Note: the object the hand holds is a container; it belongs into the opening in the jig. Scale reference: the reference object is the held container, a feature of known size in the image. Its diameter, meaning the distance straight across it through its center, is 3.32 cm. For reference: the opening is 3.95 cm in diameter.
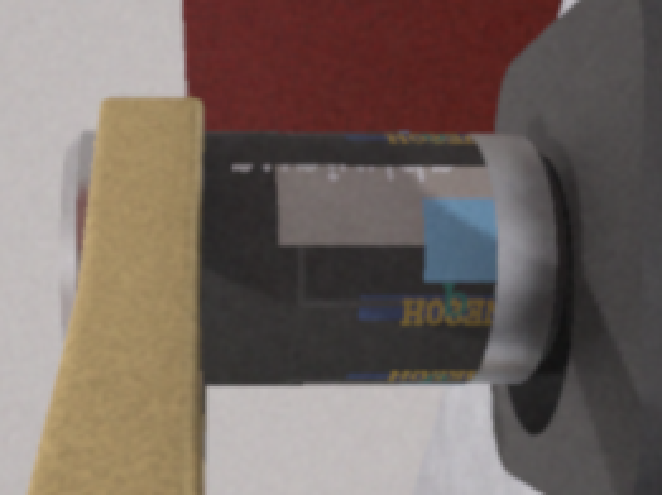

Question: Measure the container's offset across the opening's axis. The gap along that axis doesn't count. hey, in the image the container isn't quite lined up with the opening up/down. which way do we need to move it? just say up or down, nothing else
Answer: down
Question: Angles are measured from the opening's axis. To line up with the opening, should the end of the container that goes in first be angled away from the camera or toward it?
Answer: toward
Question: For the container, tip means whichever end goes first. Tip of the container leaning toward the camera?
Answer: No
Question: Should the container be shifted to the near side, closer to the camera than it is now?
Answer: No
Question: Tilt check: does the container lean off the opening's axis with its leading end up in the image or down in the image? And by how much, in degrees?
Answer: 1° up
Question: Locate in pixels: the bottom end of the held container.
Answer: (525, 259)
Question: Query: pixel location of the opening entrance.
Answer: (532, 294)
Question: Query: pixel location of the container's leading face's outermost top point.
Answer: (526, 151)
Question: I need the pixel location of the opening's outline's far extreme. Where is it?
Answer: (499, 292)
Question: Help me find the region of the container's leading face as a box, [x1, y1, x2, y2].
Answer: [492, 150, 566, 368]
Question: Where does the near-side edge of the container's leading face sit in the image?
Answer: (566, 258)
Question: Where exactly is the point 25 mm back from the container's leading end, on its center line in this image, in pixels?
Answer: (340, 259)
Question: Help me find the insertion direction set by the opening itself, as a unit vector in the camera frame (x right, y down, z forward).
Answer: [1.00, 0.02, -0.02]
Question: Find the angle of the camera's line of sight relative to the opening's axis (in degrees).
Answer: 75
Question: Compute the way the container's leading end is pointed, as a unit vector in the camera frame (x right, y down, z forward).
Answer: [1.00, 0.00, 0.07]
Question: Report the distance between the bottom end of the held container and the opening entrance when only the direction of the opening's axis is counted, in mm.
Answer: 3.0
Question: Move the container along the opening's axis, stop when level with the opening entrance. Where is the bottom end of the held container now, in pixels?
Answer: (548, 260)
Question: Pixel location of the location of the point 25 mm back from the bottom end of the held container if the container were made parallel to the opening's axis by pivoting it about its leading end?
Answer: (338, 255)
